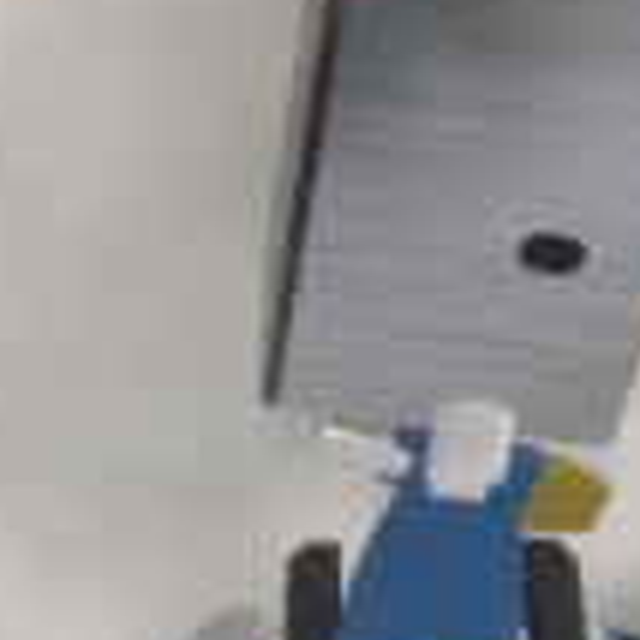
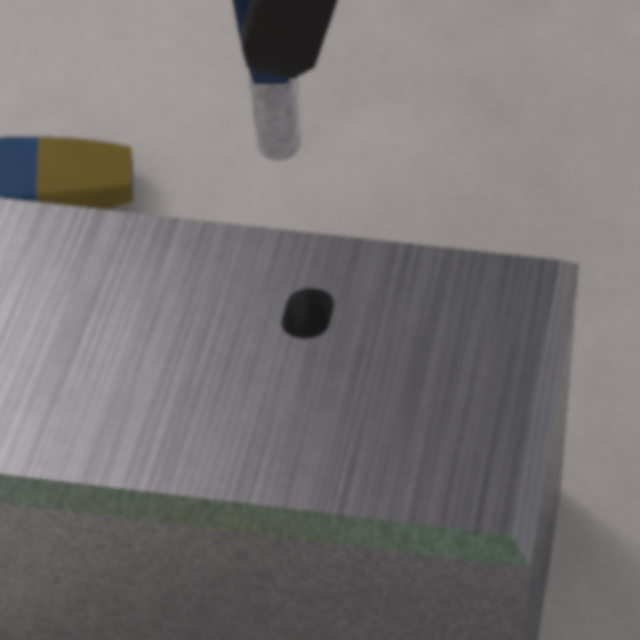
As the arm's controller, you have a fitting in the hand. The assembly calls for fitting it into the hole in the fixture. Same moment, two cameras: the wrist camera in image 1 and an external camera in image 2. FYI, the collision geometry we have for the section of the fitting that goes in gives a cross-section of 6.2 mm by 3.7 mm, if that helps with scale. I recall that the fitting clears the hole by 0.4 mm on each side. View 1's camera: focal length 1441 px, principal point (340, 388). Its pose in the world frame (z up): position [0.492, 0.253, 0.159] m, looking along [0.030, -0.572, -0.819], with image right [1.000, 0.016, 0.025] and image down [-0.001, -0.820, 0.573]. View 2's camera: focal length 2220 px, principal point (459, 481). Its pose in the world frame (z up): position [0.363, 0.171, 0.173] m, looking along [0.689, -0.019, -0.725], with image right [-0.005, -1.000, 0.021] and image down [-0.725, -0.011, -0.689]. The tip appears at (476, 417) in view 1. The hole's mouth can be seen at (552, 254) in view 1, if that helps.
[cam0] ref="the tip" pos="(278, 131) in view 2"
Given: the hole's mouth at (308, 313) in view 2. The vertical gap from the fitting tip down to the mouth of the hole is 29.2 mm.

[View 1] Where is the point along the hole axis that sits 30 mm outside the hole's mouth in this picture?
(604, 433)
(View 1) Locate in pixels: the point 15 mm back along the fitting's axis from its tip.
(452, 531)
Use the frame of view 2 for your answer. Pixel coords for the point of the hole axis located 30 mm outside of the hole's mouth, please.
(297, 44)
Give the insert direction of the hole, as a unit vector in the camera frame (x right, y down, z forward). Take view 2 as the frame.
[-0.02, 0.69, 0.72]
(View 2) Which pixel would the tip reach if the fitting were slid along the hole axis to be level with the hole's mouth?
(291, 393)
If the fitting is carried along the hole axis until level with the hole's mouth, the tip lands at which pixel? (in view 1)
(446, 244)
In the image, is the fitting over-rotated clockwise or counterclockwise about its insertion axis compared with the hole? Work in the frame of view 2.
counterclockwise
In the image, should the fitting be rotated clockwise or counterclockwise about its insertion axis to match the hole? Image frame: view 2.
clockwise
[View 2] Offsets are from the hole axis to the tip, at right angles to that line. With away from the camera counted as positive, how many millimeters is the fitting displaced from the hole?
-11 mm
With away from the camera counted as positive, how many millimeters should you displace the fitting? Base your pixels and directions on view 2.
11 mm
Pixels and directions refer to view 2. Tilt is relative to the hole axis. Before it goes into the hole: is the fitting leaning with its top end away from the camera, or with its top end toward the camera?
toward
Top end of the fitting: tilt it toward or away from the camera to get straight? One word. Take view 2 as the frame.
away
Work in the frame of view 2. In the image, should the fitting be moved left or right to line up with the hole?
Right
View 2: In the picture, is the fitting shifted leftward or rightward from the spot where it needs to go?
It's shifted leftward.
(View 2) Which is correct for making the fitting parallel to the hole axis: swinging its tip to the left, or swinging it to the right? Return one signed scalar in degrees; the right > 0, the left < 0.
-2
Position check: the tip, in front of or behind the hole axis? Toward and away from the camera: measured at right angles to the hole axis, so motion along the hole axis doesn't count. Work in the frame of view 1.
In front
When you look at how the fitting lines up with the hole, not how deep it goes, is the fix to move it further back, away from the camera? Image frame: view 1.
Yes
